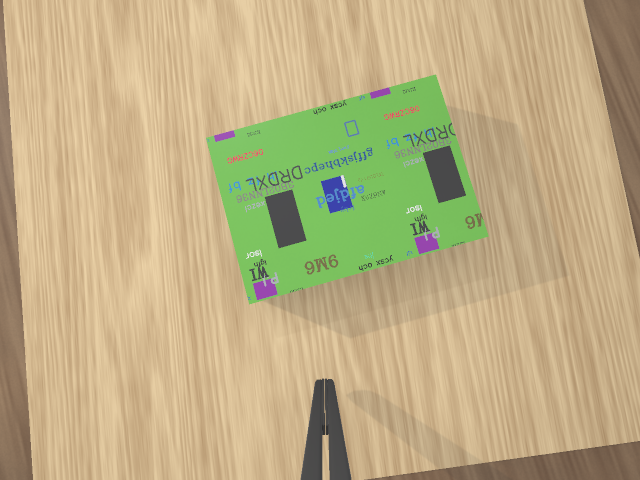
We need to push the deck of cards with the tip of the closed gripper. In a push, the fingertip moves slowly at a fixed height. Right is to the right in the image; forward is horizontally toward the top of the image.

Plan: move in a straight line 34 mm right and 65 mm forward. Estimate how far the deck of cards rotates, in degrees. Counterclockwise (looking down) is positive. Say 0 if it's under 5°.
20
